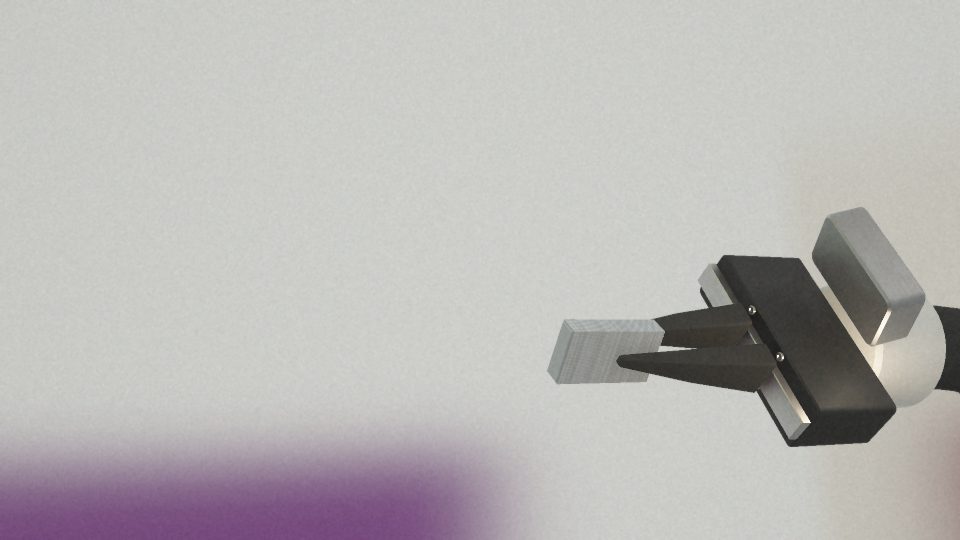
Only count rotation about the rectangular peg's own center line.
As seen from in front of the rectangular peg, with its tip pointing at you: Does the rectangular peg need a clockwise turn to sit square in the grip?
yes
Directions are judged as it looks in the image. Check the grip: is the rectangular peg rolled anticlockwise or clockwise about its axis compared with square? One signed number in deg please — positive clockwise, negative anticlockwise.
-16
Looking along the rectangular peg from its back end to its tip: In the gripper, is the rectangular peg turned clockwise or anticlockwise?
clockwise
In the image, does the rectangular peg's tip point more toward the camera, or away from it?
toward
